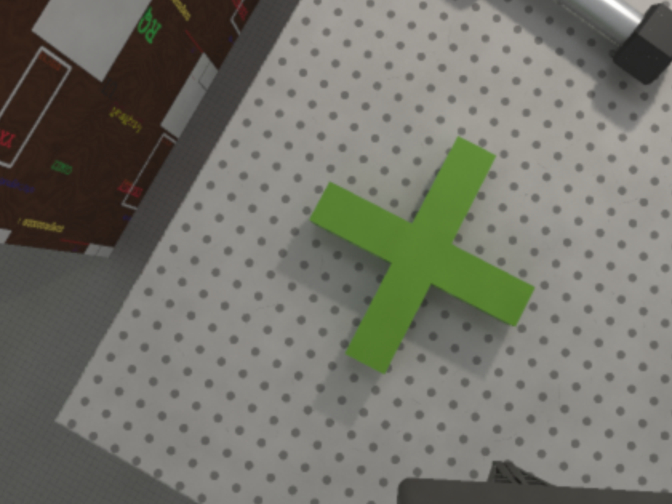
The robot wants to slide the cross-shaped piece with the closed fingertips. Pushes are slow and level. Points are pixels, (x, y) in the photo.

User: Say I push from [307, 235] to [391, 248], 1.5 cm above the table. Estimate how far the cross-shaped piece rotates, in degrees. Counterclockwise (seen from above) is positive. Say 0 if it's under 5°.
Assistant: -13
